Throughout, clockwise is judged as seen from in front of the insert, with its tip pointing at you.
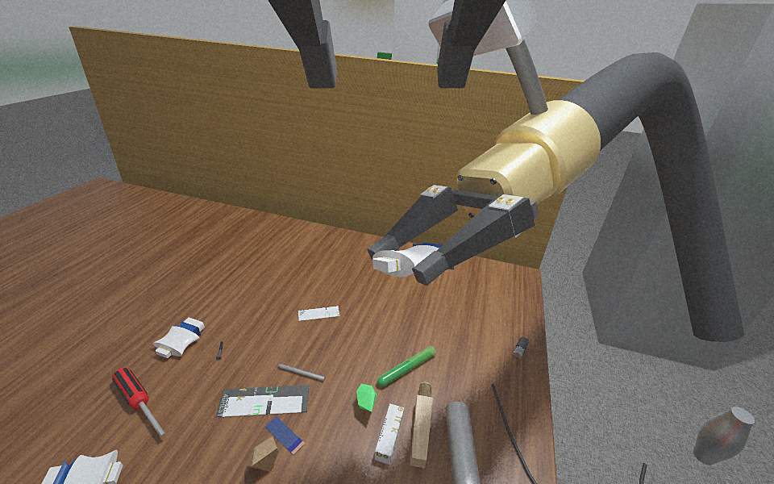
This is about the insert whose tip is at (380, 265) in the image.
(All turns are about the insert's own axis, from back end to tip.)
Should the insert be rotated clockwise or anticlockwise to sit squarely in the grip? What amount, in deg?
Clockwise, 8°
